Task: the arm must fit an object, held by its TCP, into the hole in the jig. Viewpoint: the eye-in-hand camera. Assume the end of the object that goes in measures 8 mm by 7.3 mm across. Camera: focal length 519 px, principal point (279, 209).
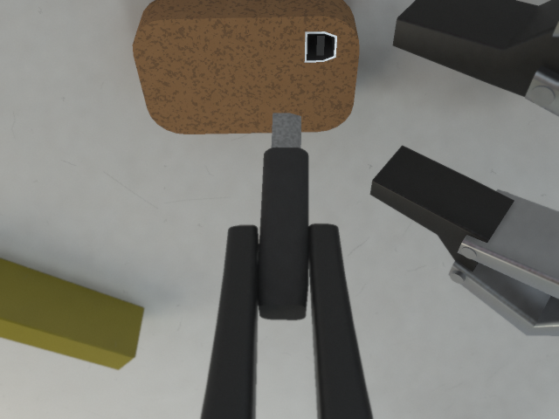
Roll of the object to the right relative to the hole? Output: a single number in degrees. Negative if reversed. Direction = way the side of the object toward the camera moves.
0
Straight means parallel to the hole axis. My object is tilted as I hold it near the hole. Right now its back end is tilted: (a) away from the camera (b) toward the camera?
a
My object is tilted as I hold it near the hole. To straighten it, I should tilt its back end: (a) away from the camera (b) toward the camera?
b
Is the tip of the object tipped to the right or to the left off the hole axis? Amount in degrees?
Right, 3°
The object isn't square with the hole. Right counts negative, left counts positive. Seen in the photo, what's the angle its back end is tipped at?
3°
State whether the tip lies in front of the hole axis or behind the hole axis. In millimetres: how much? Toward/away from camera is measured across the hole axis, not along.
Behind, 4.0 mm
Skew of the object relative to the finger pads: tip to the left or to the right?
Right
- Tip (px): (287, 122)
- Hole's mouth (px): (320, 47)
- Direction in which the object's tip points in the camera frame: [0.03, -0.87, 0.50]
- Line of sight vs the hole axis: 32°
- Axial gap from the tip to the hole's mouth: 27.8 mm
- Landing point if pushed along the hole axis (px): (285, 62)
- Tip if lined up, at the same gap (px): (327, 106)
